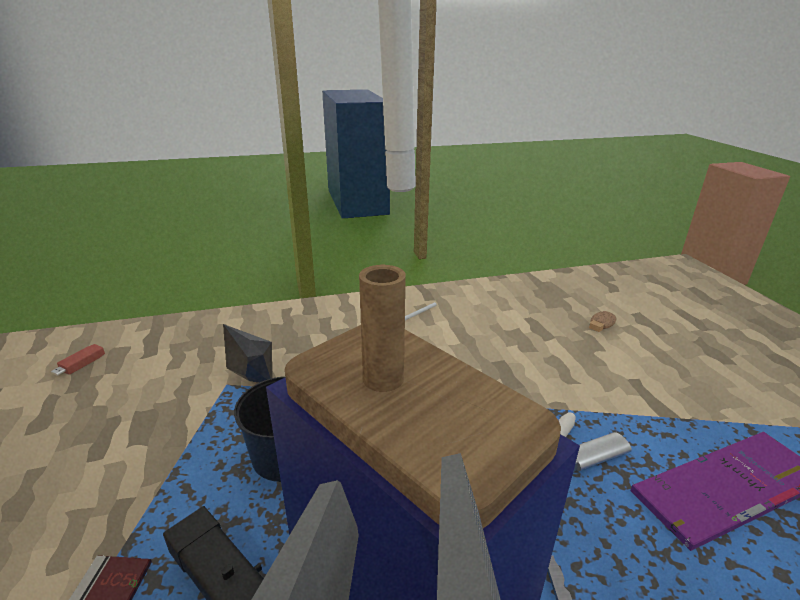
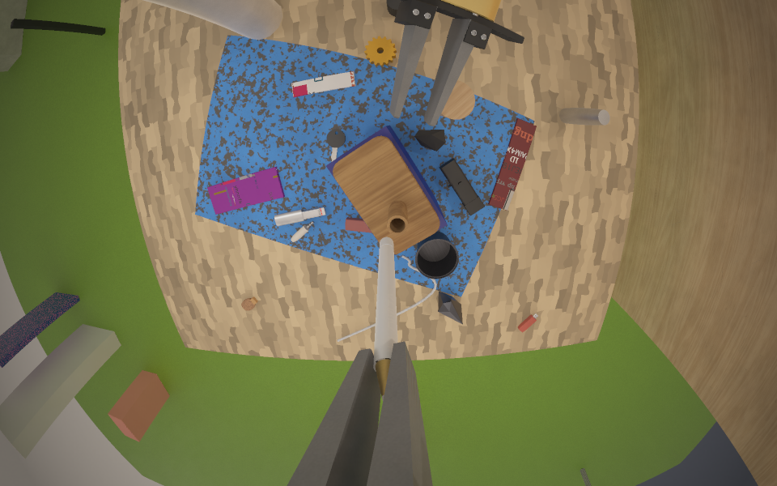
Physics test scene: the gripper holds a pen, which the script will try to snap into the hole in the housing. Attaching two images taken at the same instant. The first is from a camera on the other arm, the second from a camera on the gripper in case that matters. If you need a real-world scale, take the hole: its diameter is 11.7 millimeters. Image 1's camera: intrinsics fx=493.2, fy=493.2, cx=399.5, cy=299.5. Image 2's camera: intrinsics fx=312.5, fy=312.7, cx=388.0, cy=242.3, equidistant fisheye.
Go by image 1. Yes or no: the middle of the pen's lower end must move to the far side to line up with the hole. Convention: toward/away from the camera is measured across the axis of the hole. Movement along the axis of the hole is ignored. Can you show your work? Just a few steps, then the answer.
Image 1: leading end at (401, 189), hole at (382, 274)
Image 2: leading end at (386, 242), hole at (397, 225)
Let g be the gap along the axis, d the offset away from image 1's camera, and s the offset to the right in image 1
s ≈ 6.5 mm
In image 1 it looks 28.2 mm out along the axis: 0.9 g + 0.44 d - 0.01 s = 28.2
In image 2 it looks 11.8 mm out along the axis: 0.32 g + 0.93 d - 0.16 s = 11.8
Solving: g = 29.6 mm, d = 3.6 mm
Final answer: no

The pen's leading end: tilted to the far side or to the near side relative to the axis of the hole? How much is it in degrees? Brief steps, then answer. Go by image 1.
If it were straight, the pen would be seen about 73° from end-on
It's seen about 74° from end-on
Its tail end leans 74 - 73 = 1° to the far side, so its leading end points to the near side
Final answer: near side, 1°

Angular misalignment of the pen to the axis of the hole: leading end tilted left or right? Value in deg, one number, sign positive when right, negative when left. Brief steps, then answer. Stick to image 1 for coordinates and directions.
Leading end at (401, 189)
30 mm back along its center line: (397, 90)
If it were straight, that would be at (402, 91)
The difference has a component of 4.6 px left
At about 3.32 px/mm, that's 4.6 / 3.32 = 1.4 mm
Its tail end leans asin(1.4 / 30) = 3° that way, so its leading end points right
Final answer: 3
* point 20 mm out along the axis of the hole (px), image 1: (381, 221)
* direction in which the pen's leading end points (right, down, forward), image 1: [0.04, 0.88, 0.48]
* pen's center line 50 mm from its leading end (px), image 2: (386, 280)
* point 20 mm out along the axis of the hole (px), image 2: (397, 234)
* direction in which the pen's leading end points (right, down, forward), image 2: [0.00, -0.40, 0.92]
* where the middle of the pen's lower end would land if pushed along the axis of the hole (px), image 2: (388, 228)
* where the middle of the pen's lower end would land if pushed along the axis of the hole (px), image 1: (400, 270)
